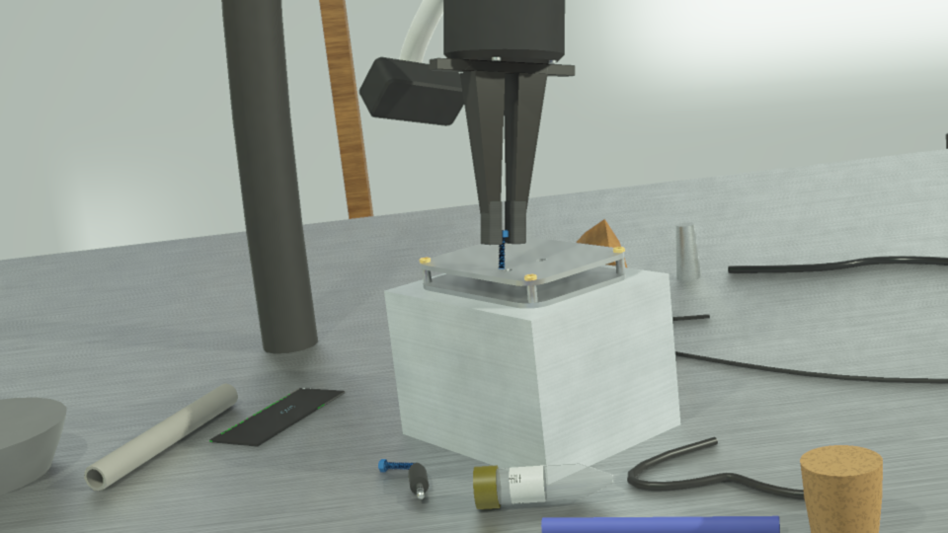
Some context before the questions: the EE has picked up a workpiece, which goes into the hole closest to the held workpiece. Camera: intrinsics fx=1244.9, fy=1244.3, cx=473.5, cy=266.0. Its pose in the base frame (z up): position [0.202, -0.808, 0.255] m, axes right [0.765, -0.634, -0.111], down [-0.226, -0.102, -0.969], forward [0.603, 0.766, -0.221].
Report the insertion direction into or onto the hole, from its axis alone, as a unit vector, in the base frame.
[0.00, 0.00, -1.00]
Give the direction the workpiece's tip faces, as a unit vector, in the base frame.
[-0.18, -0.04, -0.98]
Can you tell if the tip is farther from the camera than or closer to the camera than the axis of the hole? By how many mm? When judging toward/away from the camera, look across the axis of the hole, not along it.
Can't tell exactly from this view: probably between 3.0 mm closer and 7.0 mm farther. I'd look again from closer, or from another side.
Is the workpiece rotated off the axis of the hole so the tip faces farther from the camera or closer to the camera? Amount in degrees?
Unclear from this view: probably between 33 deg closer and 1 deg closer. I'd look again from closer, or from another side.
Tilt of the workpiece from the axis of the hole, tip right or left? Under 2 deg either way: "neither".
Left
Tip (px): (501, 268)
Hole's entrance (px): (507, 270)
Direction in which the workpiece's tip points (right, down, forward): [0.00, 1.00, 0.08]
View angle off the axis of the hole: 77 deg
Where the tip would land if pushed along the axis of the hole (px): (501, 269)
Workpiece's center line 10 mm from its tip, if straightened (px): (499, 250)
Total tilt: 11 deg
